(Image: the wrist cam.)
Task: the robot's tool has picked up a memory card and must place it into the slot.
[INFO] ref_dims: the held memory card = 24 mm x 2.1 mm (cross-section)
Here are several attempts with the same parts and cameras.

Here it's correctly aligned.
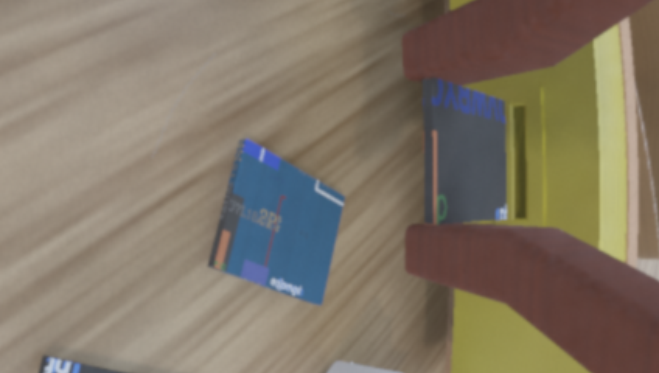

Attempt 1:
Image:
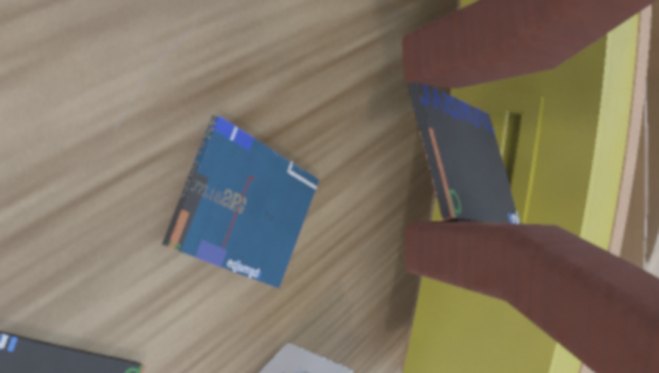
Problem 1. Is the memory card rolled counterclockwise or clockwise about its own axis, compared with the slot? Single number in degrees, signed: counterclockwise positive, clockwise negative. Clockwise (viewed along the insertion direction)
28.1
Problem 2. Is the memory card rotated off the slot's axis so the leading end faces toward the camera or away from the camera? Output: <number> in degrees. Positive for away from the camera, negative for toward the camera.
0.2
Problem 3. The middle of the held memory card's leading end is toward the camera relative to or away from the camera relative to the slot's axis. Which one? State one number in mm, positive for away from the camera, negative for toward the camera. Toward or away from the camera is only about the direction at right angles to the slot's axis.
0.1
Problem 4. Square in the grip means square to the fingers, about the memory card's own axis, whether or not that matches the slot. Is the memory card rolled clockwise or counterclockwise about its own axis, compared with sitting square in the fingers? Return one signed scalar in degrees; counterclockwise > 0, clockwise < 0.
17.7
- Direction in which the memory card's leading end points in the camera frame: [0.70, 0.08, 0.71]

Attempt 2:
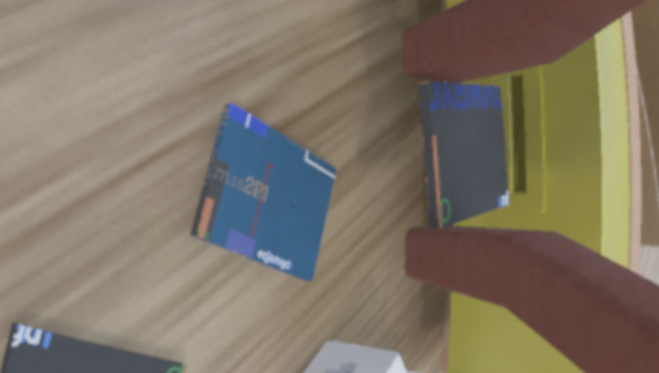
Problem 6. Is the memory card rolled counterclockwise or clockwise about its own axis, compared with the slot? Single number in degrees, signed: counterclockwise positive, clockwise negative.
0.5
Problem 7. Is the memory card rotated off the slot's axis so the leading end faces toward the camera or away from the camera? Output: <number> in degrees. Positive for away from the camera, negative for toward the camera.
1.9
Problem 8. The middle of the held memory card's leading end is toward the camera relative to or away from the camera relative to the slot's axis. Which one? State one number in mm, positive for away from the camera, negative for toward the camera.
1.2
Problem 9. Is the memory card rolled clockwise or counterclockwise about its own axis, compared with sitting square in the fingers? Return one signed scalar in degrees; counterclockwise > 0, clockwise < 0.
0.5
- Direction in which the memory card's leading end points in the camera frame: [0.71, -0.12, 0.70]

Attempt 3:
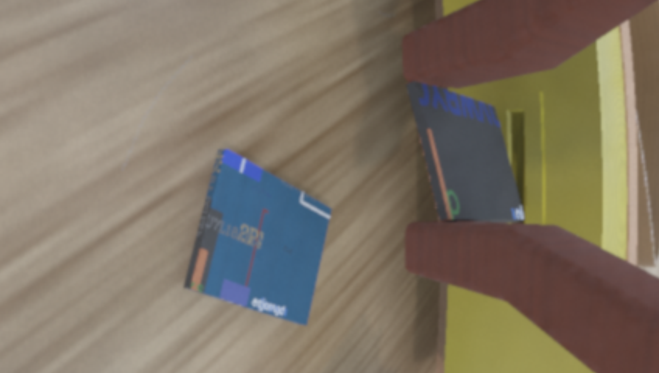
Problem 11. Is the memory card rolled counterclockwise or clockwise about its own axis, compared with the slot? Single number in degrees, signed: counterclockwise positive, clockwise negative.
16.0
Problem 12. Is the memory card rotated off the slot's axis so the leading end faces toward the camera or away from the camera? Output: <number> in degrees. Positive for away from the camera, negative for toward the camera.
-3.8
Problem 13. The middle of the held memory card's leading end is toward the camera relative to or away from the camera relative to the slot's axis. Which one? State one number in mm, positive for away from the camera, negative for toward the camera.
1.8
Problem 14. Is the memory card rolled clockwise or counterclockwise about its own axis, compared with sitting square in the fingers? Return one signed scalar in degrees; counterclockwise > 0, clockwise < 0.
16.1
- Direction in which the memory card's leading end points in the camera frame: [0.74, 0.03, 0.67]

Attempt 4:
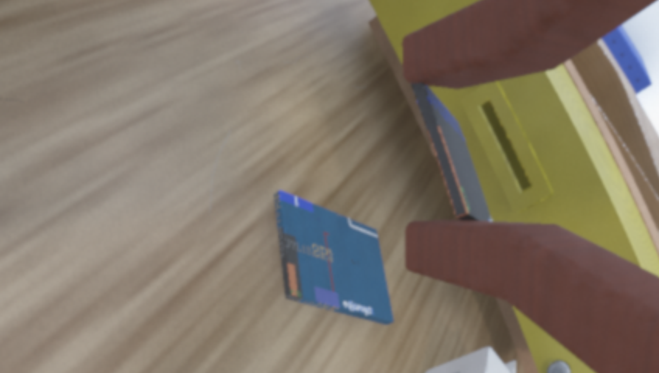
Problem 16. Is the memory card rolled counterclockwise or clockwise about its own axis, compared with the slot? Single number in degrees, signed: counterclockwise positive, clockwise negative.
-6.2
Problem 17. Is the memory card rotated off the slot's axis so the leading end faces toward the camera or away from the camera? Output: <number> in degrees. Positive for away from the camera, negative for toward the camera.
13.1
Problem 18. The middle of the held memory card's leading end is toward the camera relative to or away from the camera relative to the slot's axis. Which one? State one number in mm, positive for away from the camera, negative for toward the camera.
-5.2
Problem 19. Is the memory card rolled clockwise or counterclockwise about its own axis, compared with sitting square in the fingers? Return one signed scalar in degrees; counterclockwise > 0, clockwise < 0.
19.9
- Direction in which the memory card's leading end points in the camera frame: [0.51, 0.13, 0.85]

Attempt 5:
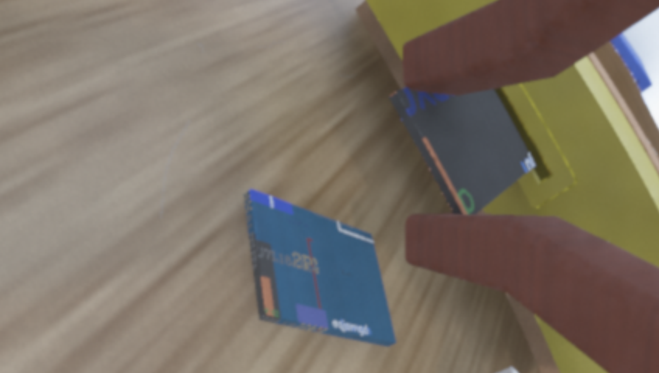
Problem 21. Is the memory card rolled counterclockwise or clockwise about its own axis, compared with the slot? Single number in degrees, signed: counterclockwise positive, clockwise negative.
-7.1
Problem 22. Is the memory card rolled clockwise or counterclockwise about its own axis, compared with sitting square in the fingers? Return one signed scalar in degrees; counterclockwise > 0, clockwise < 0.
22.5
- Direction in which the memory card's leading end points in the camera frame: [0.71, -0.32, 0.63]

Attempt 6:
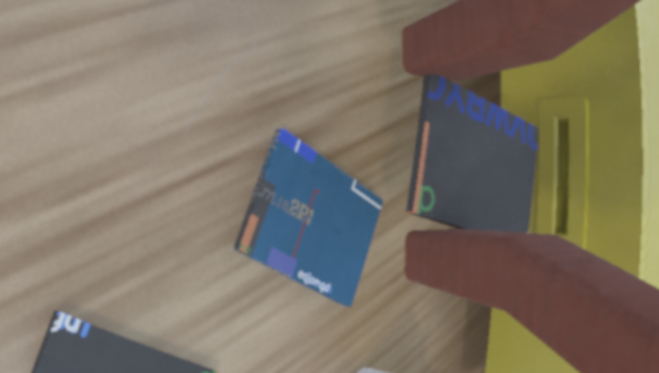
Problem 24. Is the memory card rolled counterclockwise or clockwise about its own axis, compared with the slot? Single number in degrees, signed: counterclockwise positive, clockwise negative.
0.0
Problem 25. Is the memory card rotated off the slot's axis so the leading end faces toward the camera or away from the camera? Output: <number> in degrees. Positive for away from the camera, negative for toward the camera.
-10.7
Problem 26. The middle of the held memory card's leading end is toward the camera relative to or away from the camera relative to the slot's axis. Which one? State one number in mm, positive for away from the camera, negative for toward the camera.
0.1
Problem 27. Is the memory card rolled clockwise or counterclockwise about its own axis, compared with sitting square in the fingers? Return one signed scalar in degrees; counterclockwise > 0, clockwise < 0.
1.9
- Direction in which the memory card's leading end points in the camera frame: [0.86, 0.23, 0.46]
